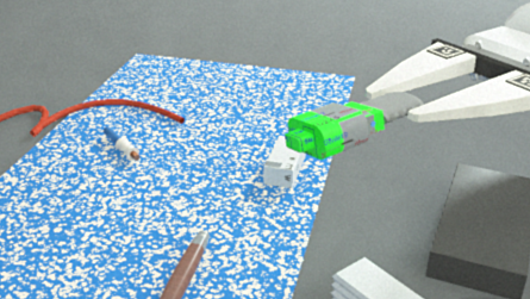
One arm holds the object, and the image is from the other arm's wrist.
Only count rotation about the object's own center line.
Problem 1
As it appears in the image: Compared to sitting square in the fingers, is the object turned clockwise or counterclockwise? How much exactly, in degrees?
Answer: 10° counterclockwise
